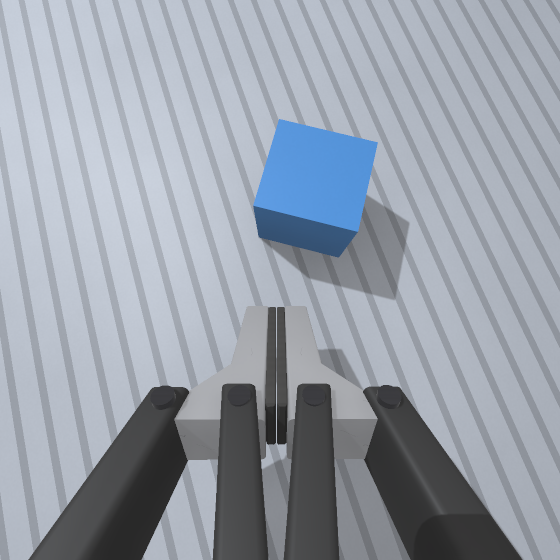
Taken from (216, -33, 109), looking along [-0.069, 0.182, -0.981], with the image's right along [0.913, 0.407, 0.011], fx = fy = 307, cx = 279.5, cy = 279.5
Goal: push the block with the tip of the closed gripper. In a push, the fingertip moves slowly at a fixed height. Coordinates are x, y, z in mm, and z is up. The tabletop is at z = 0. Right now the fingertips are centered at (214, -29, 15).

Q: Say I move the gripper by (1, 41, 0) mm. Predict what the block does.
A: It slides, and turns counterclockwise by about 15° (seen from above).

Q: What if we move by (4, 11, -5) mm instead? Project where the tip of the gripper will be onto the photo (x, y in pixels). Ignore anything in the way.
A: (302, 300)

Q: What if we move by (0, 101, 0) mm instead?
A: (390, 69)

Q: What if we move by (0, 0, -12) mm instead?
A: (276, 328)

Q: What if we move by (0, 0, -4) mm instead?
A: (276, 326)

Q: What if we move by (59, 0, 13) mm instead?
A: (493, 421)

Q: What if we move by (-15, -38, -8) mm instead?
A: (183, 419)
